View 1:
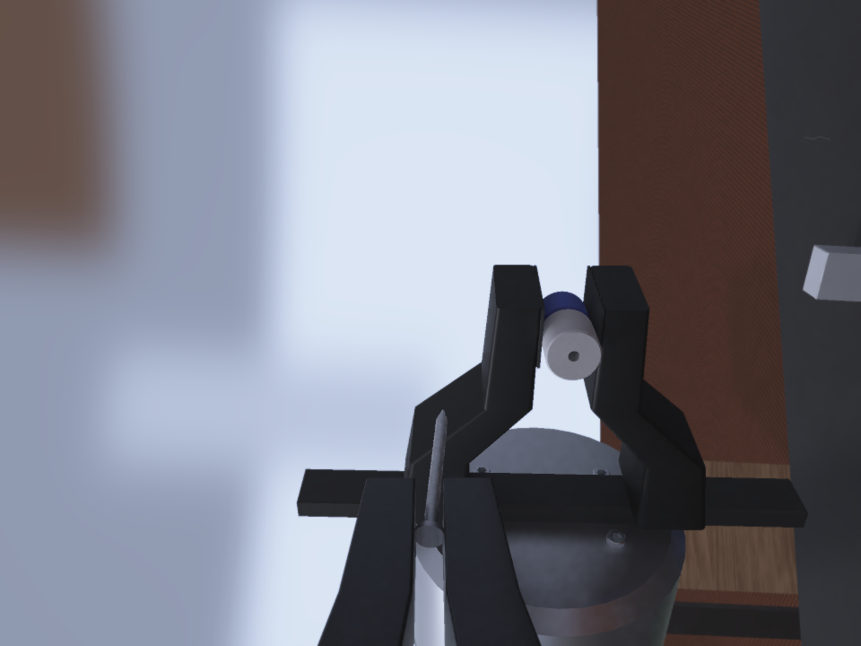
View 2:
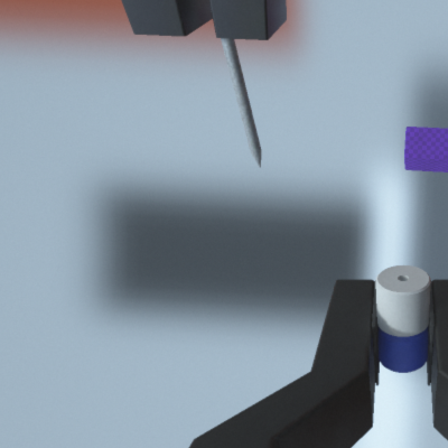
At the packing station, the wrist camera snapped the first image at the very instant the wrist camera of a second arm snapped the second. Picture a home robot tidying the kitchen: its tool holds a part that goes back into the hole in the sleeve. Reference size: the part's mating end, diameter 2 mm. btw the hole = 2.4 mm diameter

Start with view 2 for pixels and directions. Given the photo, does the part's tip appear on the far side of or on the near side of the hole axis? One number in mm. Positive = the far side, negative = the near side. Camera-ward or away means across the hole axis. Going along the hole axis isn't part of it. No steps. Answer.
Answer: 4.8
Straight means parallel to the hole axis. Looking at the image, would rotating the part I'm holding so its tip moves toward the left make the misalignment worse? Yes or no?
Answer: No
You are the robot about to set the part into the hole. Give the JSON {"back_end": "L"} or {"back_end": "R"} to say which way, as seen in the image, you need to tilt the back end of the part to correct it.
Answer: {"back_end": "R"}
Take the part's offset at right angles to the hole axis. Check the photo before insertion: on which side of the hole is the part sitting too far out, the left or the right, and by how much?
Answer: The left, 26.6 mm
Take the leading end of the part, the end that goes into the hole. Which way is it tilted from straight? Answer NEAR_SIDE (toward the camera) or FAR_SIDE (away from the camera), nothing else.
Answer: FAR_SIDE
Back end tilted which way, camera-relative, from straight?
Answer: Toward the camera.
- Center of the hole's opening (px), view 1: x=573, y=356
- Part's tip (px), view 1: x=443, y=410
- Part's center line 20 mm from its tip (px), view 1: x=434, y=486
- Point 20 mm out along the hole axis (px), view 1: x=589, y=404
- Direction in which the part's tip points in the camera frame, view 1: [0.08, -0.49, 0.87]
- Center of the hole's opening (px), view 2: x=403, y=278
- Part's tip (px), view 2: x=260, y=167
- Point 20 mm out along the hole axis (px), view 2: x=403, y=189
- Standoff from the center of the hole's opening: 24.2 mm
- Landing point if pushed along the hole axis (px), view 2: x=279, y=276
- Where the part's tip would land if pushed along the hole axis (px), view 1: x=445, y=351
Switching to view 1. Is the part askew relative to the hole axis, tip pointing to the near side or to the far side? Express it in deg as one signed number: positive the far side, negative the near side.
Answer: -5.3
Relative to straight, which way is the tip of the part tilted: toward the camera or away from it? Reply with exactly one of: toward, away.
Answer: toward
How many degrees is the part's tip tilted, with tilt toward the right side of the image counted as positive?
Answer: 3.4°
